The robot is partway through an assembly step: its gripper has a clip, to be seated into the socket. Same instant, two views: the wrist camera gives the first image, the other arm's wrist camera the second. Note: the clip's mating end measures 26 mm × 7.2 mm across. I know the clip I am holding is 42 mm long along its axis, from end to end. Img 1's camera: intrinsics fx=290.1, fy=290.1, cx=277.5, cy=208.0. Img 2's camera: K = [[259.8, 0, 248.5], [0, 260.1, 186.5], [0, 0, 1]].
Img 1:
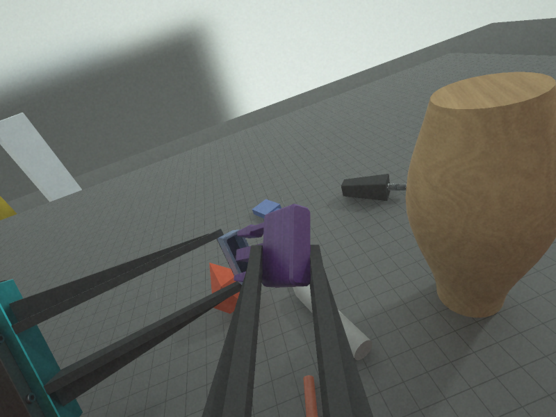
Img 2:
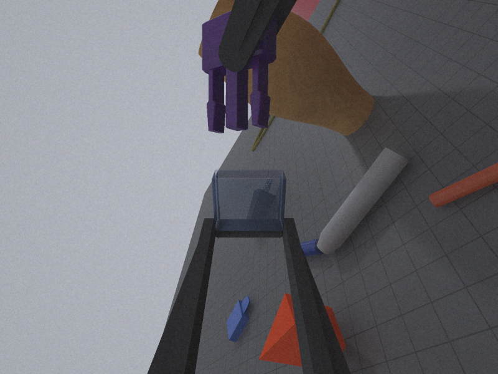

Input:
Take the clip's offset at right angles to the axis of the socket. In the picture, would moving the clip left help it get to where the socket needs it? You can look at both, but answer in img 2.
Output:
No
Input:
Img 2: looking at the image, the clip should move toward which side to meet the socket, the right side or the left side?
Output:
the right side
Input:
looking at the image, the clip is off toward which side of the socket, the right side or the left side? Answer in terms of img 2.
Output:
the left side
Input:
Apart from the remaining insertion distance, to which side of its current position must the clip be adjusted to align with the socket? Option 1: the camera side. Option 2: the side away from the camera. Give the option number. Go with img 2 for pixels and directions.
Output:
2
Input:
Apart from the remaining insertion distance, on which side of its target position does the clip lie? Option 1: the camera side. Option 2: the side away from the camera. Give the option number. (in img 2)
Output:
1
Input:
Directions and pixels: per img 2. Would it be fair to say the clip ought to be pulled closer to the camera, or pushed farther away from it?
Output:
pushed
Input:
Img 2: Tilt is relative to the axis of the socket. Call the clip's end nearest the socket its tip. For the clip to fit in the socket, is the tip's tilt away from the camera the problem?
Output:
No
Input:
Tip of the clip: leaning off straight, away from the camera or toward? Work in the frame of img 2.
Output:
Toward
